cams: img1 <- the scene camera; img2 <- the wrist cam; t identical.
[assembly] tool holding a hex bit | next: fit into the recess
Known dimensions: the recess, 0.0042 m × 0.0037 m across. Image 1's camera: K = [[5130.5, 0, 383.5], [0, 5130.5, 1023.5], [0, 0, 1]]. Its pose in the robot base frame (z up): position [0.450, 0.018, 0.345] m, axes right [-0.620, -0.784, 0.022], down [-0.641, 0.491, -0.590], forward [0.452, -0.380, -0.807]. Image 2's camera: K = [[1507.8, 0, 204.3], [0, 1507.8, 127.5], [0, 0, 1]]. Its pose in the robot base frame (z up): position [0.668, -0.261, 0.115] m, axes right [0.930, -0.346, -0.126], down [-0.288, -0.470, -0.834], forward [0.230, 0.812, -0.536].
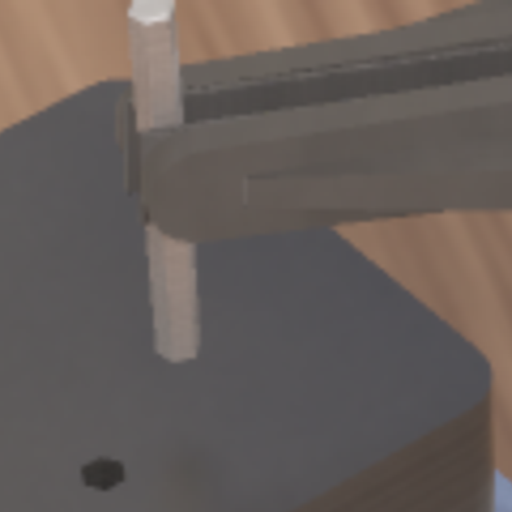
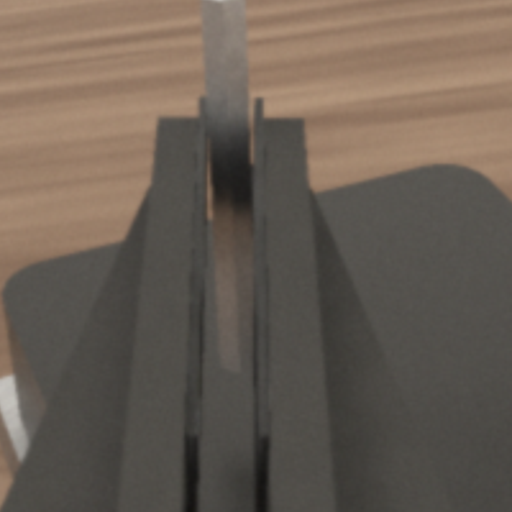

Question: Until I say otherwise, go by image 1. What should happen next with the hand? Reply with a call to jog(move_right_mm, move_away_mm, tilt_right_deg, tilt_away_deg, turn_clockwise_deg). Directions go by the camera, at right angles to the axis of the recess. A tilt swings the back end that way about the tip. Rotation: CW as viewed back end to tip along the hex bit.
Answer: jog(-7.4, -7.3, 0, 0, -20)
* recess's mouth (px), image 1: (103, 473)
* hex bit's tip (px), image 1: (178, 348)
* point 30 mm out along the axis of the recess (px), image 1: (76, 205)
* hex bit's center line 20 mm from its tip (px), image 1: (164, 168)
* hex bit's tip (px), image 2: (239, 360)
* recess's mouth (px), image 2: (183, 359)
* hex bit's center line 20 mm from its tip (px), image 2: (230, 171)
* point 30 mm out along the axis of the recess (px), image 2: (164, 88)
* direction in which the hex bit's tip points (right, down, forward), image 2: [0.05, 0.86, 0.52]
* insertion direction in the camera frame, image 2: [0.05, 0.86, 0.52]
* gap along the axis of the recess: 6.9 mm
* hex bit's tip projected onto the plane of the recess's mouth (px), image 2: (242, 419)
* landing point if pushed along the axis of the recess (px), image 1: (183, 408)
